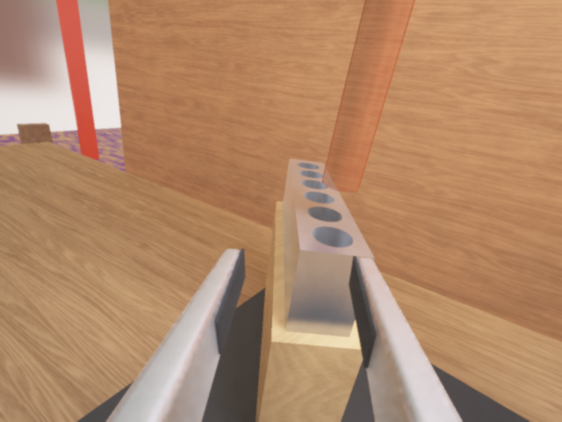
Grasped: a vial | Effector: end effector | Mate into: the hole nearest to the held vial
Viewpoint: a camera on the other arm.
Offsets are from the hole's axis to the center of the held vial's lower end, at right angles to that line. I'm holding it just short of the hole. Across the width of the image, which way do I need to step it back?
To the left.
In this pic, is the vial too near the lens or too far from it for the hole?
Too near
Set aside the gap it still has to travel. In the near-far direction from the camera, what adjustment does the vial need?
Move it farther from the camera.
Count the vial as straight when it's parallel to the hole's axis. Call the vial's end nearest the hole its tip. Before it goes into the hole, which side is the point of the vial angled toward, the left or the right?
It's angled toward the left.
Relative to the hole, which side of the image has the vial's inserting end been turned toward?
Left
